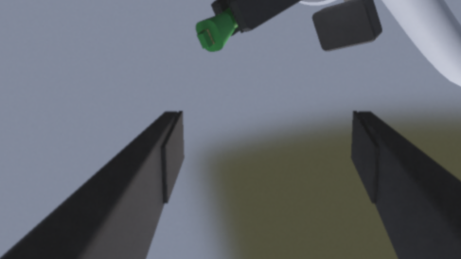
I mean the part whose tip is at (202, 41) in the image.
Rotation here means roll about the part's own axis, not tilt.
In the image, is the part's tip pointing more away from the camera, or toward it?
toward
